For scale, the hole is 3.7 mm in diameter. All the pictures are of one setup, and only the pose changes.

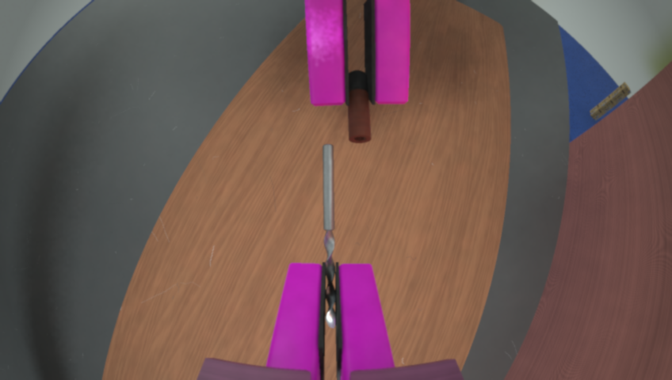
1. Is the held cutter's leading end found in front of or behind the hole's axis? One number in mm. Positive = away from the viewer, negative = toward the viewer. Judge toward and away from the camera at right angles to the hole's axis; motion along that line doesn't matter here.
4
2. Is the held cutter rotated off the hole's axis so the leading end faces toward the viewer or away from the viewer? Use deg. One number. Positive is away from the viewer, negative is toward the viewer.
-7.0
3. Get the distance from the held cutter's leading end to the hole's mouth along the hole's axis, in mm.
0 mm

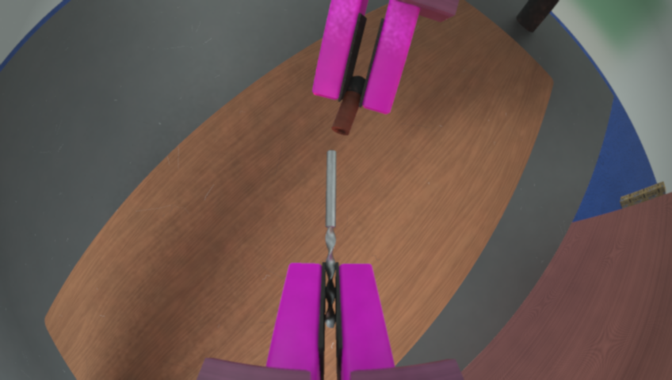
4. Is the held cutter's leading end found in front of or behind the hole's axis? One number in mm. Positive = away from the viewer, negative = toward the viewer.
-2
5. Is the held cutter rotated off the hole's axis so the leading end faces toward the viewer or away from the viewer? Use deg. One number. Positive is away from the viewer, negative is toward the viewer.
9.7
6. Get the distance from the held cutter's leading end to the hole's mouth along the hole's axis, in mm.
9 mm

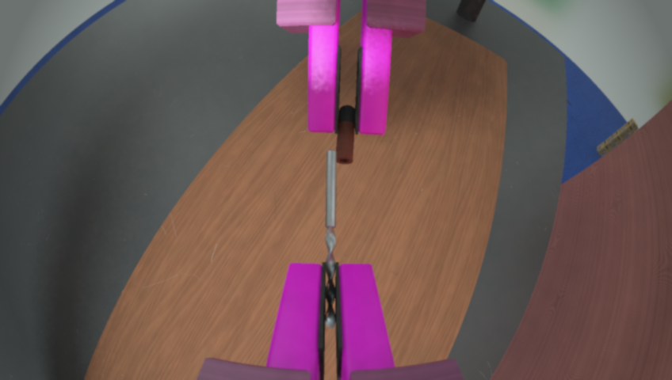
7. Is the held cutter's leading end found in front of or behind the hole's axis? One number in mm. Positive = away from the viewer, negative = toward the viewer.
-9
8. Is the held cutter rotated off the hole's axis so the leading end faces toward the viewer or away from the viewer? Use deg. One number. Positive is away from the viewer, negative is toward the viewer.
0.0
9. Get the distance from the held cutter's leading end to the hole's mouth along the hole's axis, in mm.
0 mm

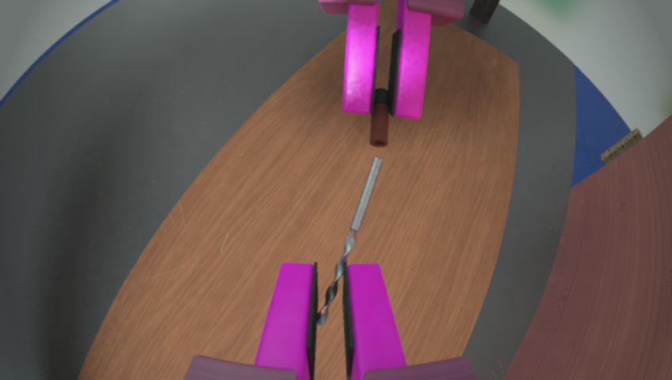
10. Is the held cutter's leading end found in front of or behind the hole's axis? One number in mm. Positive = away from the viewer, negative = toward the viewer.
-2
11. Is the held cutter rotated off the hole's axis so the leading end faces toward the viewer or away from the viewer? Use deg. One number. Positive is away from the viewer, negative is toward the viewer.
2.2
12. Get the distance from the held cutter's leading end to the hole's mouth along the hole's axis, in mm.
7 mm

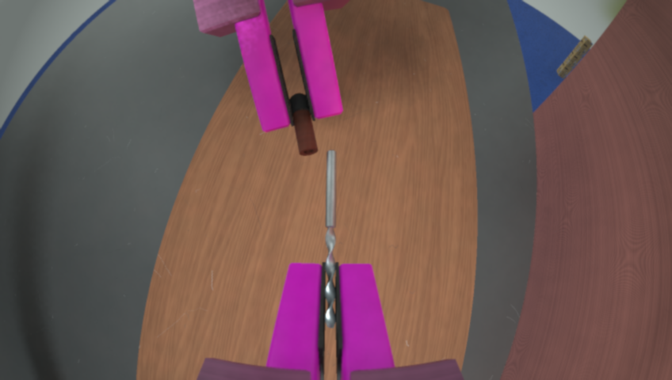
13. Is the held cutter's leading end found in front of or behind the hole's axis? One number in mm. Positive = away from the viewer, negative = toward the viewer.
-1
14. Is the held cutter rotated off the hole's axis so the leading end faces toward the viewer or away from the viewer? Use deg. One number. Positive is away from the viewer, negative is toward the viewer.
3.6
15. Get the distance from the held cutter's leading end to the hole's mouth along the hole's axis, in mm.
2 mm

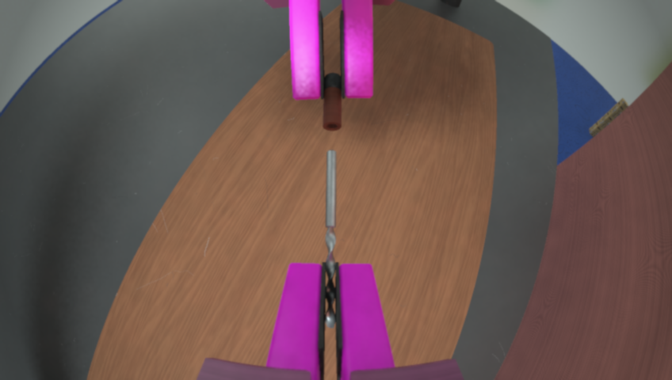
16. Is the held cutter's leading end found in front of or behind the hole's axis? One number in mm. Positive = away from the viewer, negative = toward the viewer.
0
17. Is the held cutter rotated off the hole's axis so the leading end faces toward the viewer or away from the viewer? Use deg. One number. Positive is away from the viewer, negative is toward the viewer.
0.0
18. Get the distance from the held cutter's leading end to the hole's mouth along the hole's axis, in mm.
10 mm

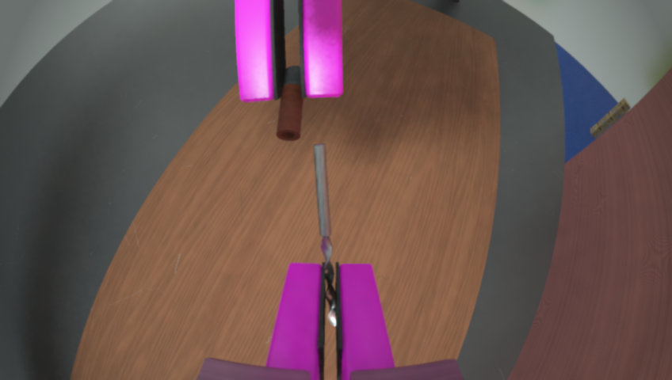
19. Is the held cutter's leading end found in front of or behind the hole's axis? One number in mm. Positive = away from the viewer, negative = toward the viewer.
1
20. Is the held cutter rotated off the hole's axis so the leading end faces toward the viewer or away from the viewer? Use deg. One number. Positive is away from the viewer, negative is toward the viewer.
-22.7
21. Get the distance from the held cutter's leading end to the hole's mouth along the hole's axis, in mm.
2 mm

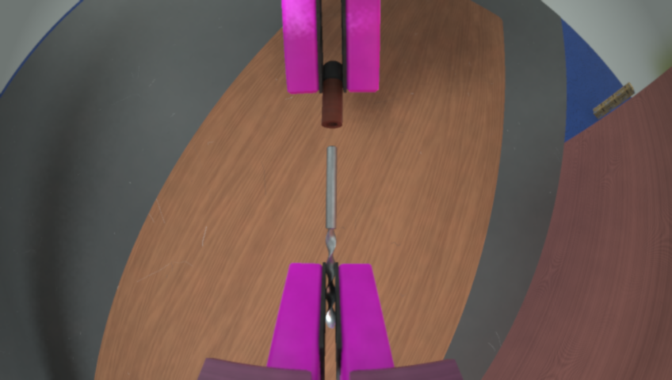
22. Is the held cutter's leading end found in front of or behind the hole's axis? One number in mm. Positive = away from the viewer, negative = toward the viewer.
3
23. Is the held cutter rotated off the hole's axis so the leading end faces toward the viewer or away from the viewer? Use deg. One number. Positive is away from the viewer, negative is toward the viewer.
0.0
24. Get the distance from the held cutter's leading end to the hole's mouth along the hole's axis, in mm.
7 mm
